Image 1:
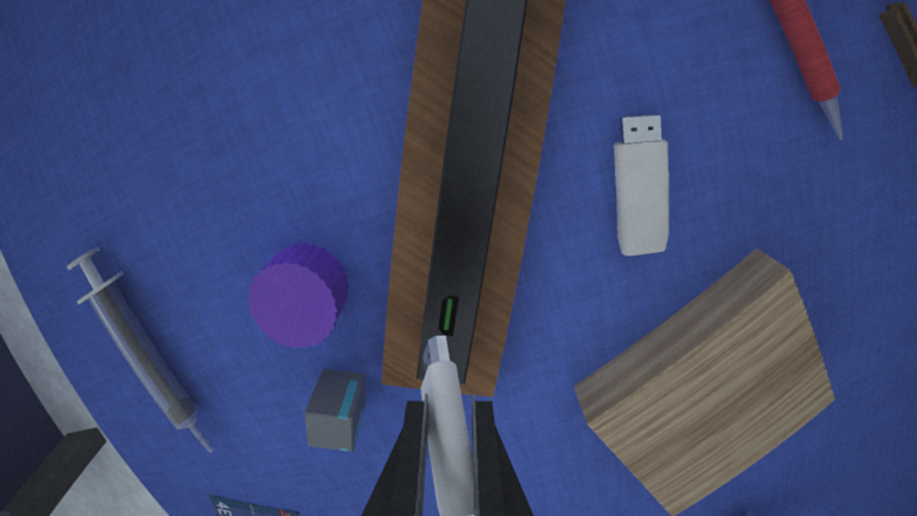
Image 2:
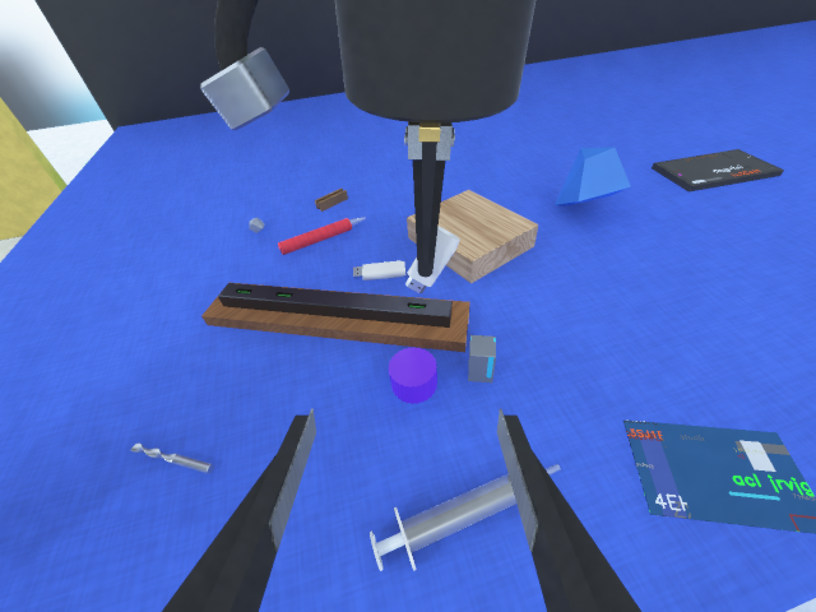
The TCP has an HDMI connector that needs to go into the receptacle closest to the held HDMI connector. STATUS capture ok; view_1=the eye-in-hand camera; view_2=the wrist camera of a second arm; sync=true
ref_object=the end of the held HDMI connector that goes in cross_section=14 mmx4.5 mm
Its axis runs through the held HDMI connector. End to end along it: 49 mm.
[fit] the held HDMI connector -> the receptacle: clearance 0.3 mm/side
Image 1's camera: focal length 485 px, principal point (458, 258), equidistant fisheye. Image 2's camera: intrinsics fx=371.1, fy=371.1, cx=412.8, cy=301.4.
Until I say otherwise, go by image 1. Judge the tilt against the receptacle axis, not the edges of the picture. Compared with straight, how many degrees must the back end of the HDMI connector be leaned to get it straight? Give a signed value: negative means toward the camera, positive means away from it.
-31°

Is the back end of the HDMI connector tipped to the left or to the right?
right

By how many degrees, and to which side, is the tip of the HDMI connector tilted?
11° to the left

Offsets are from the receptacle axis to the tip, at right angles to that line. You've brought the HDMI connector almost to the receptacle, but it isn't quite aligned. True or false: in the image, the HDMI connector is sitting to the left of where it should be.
True

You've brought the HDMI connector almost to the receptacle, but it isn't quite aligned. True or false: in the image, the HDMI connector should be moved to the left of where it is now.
False
